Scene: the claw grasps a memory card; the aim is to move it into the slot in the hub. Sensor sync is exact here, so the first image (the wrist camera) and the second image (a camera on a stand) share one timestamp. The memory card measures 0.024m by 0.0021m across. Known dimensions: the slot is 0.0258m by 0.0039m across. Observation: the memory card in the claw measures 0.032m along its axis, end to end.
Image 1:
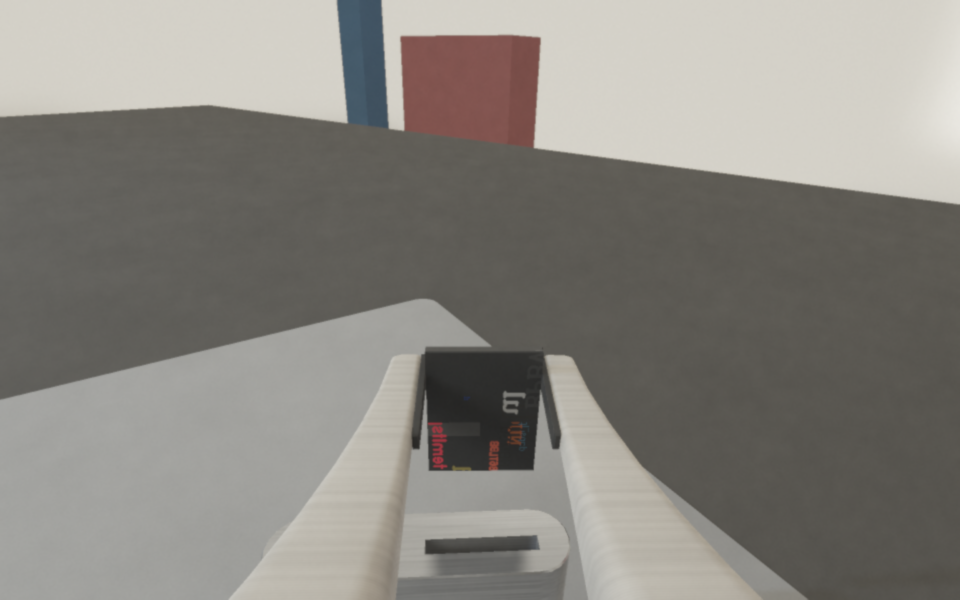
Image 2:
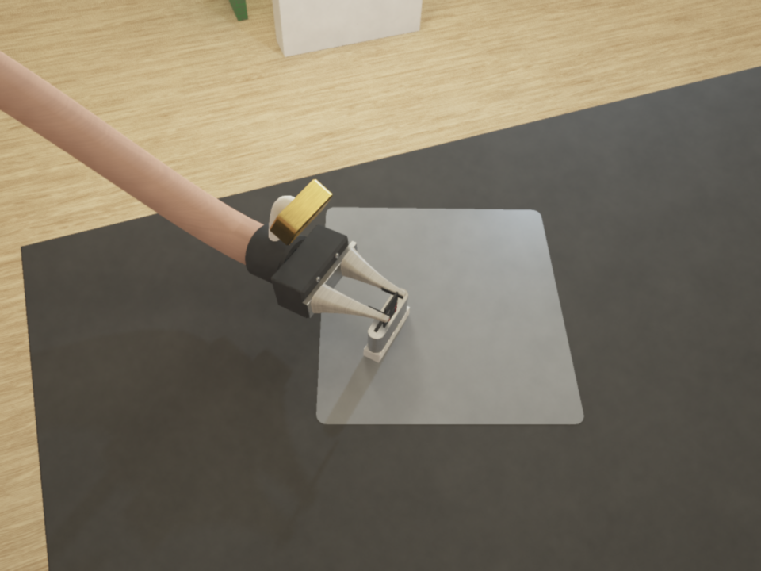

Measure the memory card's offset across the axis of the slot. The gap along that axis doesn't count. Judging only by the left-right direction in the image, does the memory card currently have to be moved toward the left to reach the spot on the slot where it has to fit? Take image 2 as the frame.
Yes
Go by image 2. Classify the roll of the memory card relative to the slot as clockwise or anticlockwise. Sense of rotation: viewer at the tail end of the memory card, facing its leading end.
clockwise
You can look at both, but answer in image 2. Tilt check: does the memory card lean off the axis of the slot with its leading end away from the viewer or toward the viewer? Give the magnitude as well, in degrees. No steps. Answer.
0 deg
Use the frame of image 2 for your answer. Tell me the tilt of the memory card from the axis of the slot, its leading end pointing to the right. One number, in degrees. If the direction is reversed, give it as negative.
0
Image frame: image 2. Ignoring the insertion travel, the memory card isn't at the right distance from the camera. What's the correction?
Move it farther from the camera.
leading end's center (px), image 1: (481, 468)
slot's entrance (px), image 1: (482, 544)
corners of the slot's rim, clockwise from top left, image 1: (425, 539), (537, 535), (540, 549), (424, 554)
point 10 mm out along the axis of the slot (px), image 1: (483, 512)
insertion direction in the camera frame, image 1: [-0.02, 0.90, 0.43]
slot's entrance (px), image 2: (381, 322)
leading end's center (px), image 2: (389, 318)
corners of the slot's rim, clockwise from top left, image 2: (385, 312), (388, 314), (376, 332), (373, 331)
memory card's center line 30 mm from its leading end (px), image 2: (391, 301)
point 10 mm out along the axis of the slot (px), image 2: (381, 317)
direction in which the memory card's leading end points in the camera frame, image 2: [-0.04, 0.59, 0.81]
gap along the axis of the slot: 0.0138 m
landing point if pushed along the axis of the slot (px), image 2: (389, 326)
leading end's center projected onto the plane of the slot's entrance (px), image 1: (480, 511)
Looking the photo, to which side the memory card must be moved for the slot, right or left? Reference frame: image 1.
Right
